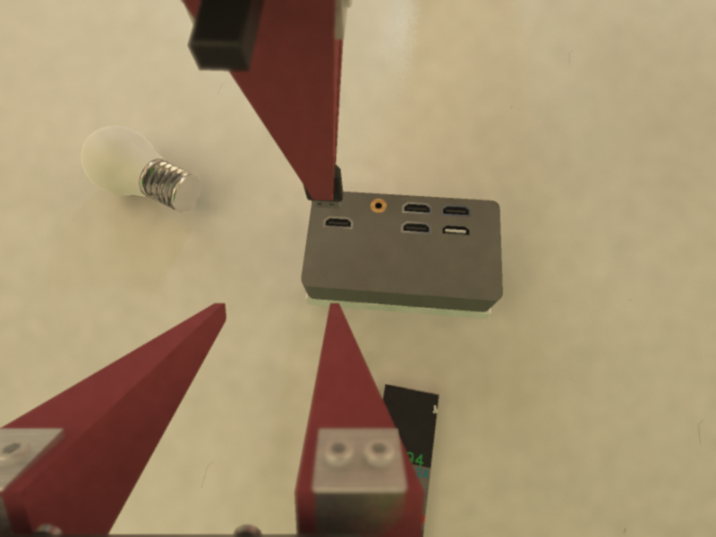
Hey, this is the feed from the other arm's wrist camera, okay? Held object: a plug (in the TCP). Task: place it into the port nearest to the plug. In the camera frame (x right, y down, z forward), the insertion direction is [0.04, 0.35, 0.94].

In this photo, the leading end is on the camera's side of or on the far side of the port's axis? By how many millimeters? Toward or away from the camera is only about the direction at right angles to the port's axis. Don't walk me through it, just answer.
Far side, 3 mm
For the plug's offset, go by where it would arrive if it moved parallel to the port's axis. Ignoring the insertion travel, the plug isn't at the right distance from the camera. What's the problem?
It's too far from the camera.
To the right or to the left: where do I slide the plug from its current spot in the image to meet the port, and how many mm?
To the right, 4 mm
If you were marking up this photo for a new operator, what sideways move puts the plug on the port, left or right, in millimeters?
Right, 4 mm
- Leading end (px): x=326, y=204
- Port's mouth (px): x=338, y=222
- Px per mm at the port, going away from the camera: 1.6
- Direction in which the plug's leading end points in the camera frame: [0.04, 0.35, 0.94]
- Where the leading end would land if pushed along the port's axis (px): x=329, y=218
